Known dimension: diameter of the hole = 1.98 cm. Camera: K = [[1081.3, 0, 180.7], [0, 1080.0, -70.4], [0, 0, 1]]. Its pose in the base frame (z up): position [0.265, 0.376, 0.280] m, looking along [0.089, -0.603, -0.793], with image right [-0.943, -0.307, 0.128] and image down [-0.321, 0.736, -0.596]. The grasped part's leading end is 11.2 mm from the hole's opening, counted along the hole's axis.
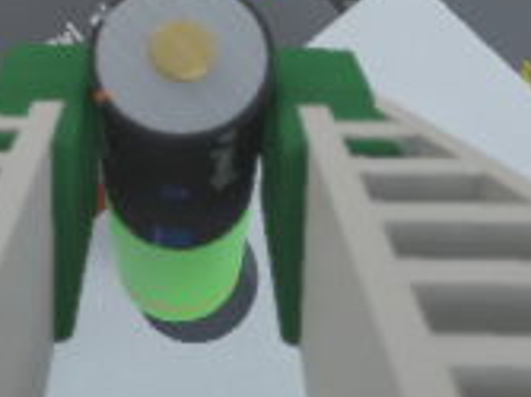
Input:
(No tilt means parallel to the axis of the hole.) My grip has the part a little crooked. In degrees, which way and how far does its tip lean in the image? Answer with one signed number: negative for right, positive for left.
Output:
4°
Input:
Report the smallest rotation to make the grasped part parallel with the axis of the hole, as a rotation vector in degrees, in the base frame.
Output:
[-7, 2, 0]
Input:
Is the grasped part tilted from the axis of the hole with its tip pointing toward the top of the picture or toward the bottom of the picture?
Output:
down
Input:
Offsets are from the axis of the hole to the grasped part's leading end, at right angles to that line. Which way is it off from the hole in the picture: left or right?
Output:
Left
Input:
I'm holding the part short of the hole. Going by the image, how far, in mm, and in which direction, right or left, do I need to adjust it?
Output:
1.9 mm, right
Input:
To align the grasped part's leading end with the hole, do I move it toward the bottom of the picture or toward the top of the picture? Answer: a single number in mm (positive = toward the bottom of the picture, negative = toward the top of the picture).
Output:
0.6
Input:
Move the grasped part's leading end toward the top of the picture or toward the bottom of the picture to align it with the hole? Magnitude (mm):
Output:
0.6 mm down
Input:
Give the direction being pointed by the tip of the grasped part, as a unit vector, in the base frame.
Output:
[-0.10, -0.09, -0.99]
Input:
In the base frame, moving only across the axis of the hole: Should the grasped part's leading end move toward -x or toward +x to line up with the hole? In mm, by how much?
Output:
1.9 mm -x
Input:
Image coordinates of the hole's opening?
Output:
(194, 276)
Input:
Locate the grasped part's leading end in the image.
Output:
(178, 257)
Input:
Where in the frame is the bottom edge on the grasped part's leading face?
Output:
(178, 322)
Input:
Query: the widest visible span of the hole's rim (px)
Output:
132
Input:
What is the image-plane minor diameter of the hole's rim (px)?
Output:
127
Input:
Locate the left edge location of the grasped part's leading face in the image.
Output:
(115, 257)
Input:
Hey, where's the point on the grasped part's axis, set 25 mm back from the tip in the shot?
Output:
(179, 198)
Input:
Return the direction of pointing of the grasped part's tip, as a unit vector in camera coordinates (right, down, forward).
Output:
[-0.01, 0.56, 0.83]
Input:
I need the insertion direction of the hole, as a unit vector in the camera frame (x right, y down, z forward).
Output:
[0.06, 0.47, 0.88]
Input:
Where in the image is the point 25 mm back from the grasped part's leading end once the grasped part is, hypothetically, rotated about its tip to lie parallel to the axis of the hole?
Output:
(165, 218)
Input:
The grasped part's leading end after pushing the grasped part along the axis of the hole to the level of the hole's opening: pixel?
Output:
(182, 272)
